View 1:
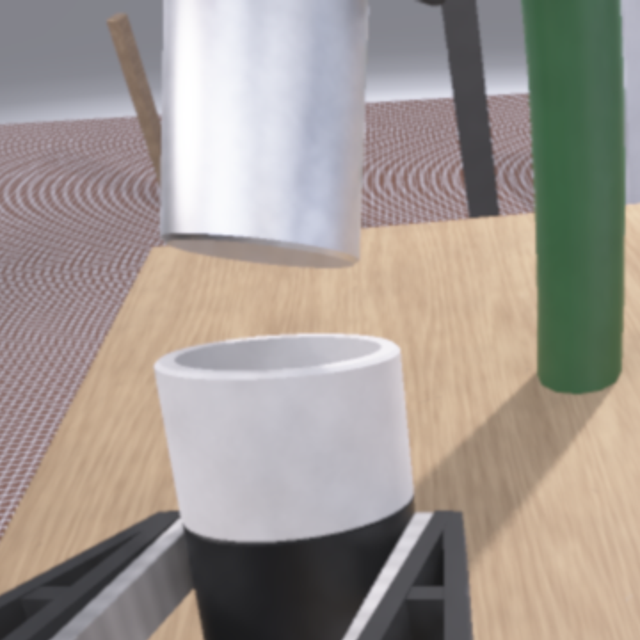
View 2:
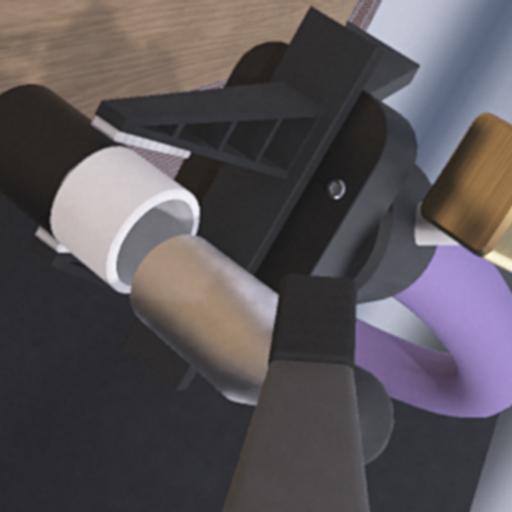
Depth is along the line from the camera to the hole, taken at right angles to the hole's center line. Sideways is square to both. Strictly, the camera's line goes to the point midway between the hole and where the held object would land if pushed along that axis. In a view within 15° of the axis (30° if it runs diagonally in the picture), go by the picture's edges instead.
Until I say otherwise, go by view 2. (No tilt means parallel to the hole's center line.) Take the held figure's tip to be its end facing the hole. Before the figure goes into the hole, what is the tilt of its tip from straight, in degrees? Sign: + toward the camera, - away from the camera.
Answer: -14°

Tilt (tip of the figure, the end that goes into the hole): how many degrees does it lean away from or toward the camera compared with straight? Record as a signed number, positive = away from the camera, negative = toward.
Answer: 14°

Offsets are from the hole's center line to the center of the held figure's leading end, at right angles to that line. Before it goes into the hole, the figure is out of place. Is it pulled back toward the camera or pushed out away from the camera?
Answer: Pulled back

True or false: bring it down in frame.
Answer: False
